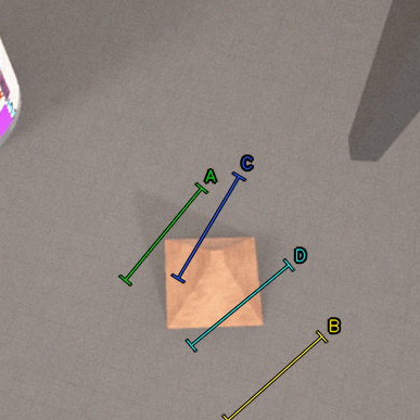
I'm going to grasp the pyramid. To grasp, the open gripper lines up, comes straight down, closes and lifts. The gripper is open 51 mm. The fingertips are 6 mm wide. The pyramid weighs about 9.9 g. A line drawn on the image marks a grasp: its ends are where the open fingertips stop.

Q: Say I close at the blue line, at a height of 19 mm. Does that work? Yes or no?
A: No
